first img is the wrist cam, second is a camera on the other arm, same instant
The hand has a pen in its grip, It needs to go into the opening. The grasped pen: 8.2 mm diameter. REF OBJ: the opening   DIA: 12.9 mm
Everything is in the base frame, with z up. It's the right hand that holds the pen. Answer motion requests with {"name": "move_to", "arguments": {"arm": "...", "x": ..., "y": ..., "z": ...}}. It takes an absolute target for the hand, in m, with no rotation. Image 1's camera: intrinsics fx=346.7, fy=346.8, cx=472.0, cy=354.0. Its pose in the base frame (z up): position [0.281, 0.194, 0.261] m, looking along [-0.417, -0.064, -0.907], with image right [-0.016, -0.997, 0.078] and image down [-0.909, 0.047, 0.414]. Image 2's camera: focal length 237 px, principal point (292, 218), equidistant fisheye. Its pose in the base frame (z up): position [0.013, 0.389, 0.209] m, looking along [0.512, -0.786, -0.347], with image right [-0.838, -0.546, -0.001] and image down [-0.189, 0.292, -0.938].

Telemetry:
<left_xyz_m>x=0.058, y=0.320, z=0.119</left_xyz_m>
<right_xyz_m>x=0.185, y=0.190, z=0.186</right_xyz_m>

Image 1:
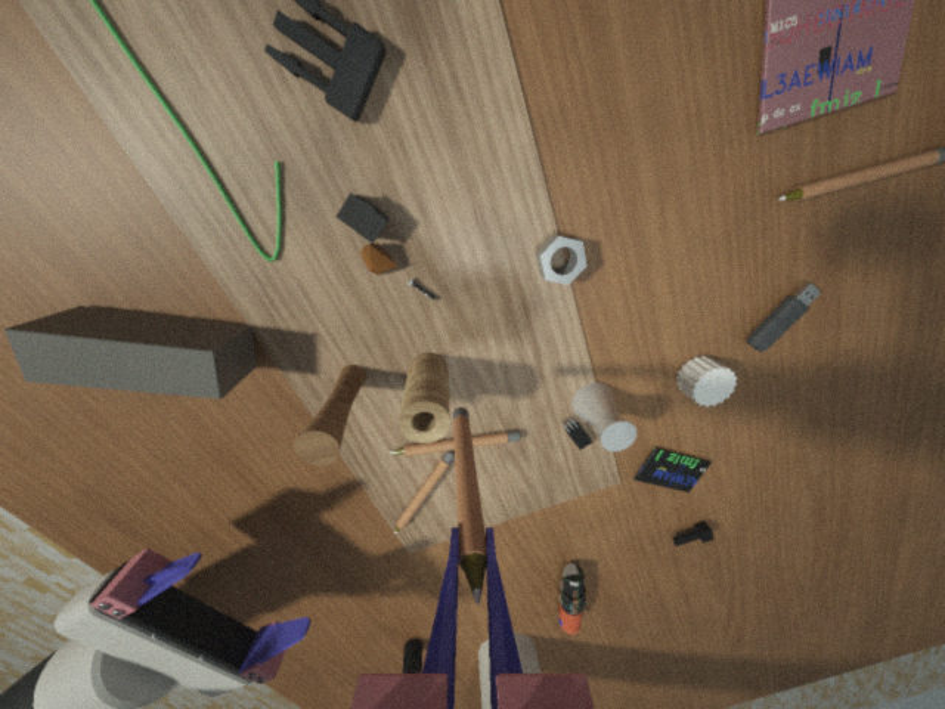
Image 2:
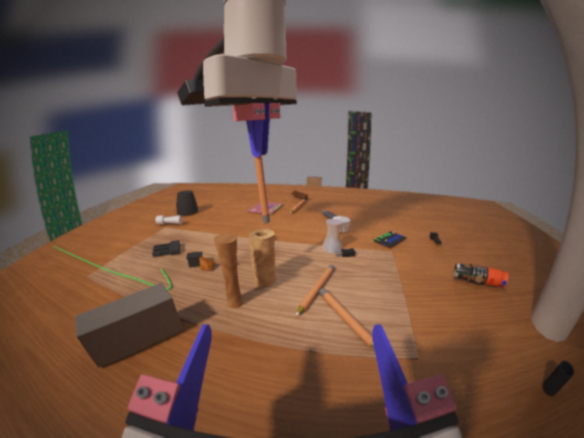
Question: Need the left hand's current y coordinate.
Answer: 0.320
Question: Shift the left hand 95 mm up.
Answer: {"name": "move_to", "arguments": {"arm": "left", "x": 0.058, "y": 0.320, "z": 0.214}}
